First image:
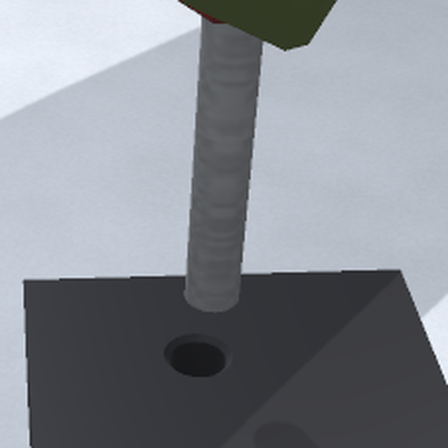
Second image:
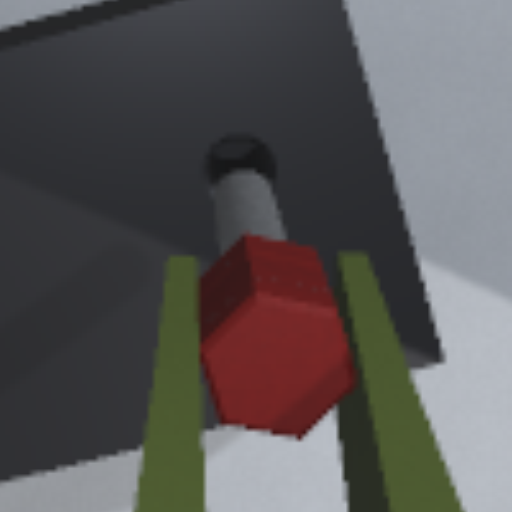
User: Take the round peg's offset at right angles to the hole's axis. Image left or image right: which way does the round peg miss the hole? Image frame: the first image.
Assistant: Image right
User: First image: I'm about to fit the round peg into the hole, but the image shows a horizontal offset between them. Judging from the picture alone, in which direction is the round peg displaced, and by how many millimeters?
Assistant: Right, 1 mm.
